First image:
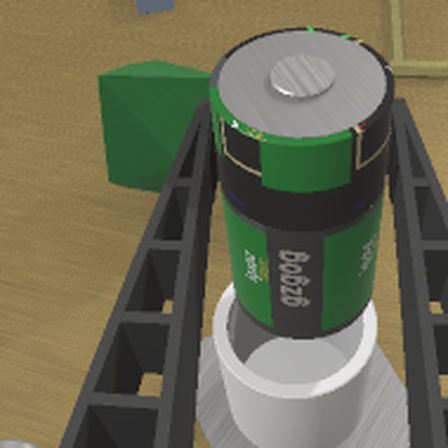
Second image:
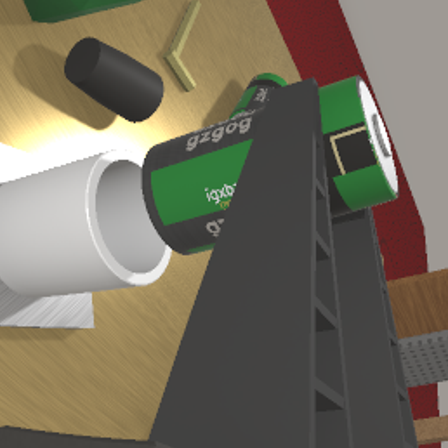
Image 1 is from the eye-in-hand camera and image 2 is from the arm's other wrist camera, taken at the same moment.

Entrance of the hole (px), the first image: [295, 323]
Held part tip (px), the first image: [303, 281]
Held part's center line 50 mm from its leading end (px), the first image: [302, 125]
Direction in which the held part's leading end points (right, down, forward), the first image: [0.00, 0.78, 0.62]
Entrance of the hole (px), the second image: [134, 216]
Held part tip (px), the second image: [174, 199]
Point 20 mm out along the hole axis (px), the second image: [191, 203]
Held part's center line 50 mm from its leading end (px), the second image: [339, 149]
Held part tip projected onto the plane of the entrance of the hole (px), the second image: [141, 206]
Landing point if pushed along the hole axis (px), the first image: [303, 305]
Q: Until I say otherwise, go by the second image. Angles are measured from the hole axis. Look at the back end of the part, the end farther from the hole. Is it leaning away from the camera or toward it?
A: Away
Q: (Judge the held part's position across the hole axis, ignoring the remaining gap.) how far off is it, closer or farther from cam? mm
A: farther, 4.9 mm
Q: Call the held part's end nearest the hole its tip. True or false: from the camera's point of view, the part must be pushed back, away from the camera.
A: False
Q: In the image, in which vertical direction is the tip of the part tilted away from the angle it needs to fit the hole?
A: Down
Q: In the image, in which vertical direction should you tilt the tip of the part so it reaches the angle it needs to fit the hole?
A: Up
